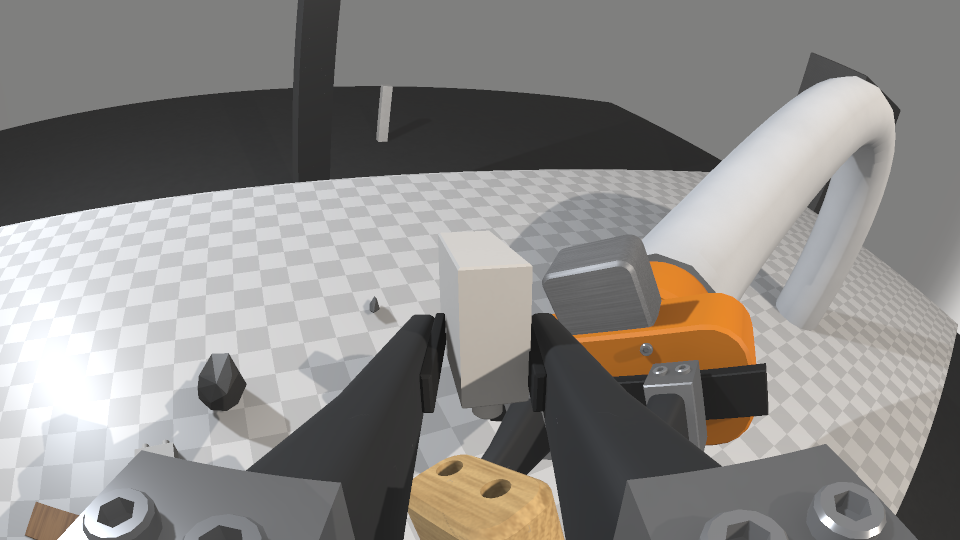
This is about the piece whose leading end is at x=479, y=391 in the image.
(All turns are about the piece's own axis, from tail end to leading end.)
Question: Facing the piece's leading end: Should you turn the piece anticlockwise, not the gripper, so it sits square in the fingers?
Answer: yes

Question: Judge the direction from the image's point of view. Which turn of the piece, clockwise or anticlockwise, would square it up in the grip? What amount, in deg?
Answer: 11° clockwise

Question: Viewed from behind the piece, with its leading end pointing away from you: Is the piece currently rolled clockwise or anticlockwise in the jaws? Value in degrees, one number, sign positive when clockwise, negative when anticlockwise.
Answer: -11
